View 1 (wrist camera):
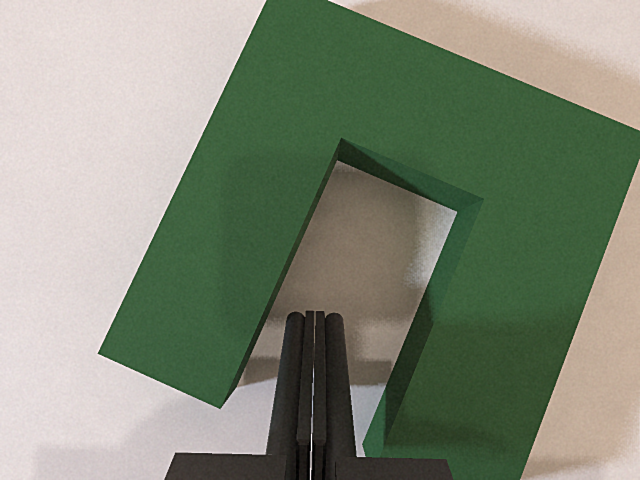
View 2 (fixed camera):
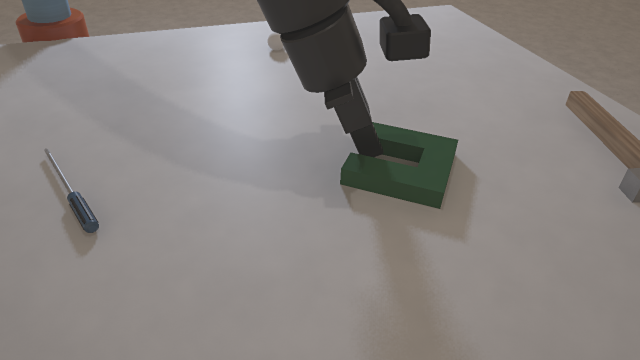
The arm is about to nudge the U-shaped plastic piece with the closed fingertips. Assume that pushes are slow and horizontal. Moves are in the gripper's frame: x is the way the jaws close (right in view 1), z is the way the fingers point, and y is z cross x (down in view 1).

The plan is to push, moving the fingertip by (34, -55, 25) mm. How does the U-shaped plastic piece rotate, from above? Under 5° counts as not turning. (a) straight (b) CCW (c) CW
a

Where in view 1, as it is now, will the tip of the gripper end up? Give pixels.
(461, 104)
